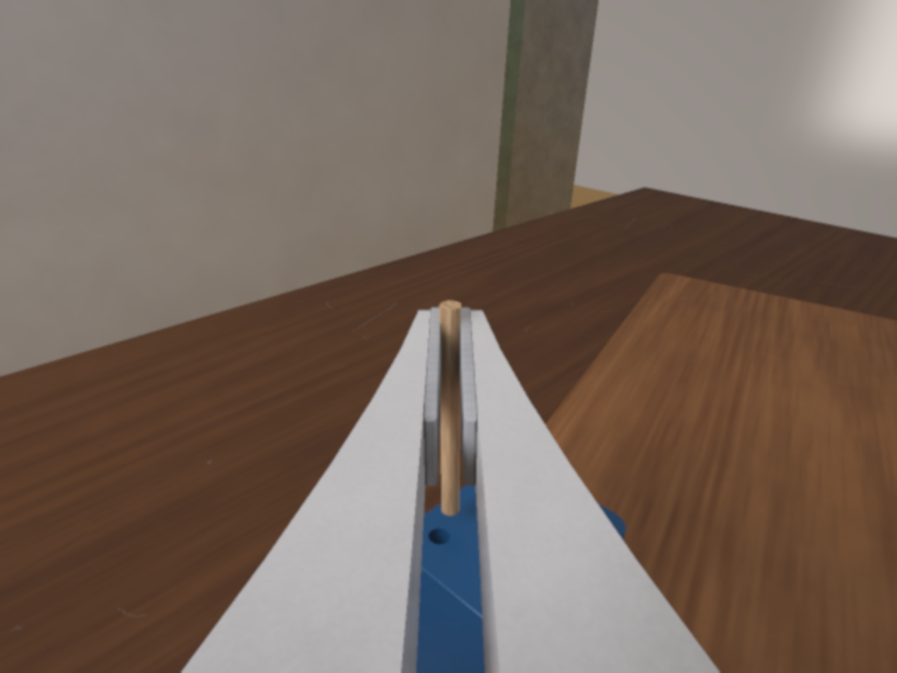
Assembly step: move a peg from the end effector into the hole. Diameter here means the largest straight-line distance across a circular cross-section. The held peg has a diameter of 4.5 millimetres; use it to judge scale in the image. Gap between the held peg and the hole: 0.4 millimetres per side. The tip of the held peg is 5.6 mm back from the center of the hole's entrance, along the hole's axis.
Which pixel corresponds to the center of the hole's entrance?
[439, 536]

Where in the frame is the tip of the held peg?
[450, 509]

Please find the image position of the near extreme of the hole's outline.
[438, 544]

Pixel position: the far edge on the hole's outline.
[439, 528]

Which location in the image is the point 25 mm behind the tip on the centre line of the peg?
[450, 426]

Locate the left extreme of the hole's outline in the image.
[428, 535]

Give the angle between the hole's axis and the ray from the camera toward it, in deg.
44.6°

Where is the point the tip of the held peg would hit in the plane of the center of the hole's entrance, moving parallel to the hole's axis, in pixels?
[449, 526]

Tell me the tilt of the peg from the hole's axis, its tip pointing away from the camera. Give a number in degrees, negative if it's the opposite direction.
1.0

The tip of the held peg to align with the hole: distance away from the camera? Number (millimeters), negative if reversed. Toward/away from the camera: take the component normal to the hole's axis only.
-3.6

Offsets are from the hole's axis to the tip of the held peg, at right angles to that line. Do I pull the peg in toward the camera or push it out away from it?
Pull it in toward the camera, 3.6 mm.

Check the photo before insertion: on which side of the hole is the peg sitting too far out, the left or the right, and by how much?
The right, 2.4 mm

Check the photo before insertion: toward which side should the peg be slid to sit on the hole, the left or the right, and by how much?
The left, 2.4 mm
